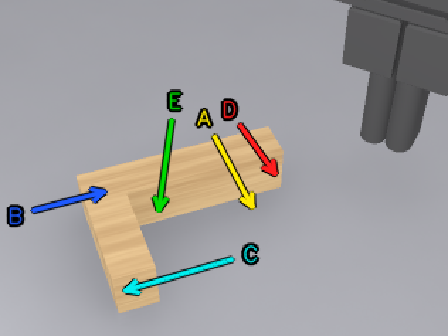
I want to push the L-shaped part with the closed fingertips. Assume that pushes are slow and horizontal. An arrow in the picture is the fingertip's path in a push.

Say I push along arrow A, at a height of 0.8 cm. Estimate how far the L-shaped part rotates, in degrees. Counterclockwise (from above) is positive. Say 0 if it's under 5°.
-39
